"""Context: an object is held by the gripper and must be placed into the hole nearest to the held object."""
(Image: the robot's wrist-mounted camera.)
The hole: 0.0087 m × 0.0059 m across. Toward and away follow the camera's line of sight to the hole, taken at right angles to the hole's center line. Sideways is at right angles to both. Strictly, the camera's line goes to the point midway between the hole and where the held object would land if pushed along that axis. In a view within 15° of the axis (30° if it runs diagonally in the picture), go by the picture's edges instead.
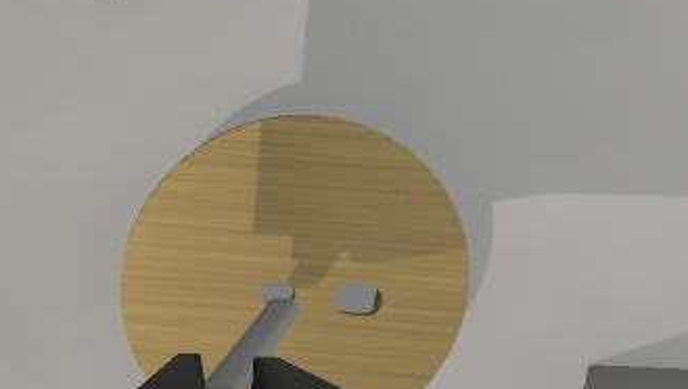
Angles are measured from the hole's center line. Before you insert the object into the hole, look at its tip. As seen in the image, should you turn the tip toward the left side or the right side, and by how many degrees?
The left side, 16 degrees
